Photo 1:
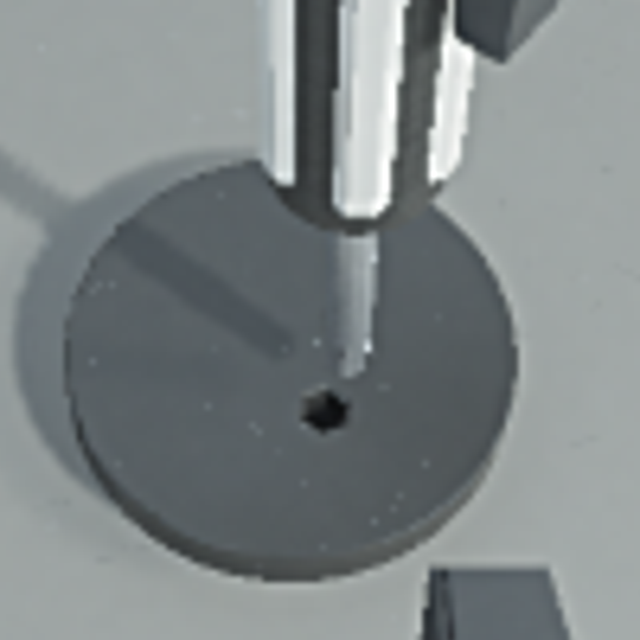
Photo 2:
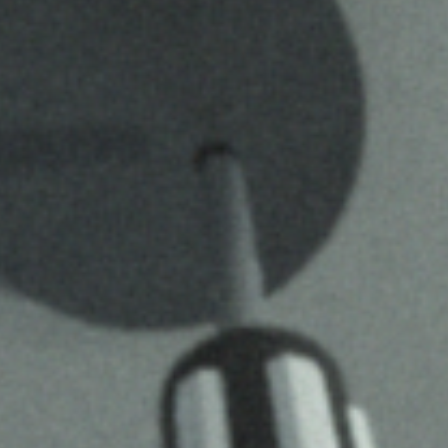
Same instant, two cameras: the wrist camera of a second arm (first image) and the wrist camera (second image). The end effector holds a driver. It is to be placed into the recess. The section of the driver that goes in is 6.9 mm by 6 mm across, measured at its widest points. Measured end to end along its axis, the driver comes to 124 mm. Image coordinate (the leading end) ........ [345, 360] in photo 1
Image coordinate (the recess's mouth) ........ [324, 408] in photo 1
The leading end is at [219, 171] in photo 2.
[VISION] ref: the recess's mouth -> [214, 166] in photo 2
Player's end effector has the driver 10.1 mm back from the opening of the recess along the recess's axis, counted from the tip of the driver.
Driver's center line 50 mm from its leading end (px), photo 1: [355, 182]
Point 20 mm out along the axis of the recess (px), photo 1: [331, 346]
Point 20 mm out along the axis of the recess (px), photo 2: [225, 229]
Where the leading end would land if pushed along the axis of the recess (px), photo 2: [213, 141]
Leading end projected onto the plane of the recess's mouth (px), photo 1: [341, 390]
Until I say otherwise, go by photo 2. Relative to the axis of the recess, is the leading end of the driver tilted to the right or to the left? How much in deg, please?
Right, 1°
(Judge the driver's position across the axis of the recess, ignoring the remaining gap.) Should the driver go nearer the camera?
No
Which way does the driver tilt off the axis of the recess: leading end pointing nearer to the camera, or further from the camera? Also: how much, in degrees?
Nearer, 2°
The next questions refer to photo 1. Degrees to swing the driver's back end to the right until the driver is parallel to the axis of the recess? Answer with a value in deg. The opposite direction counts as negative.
+2
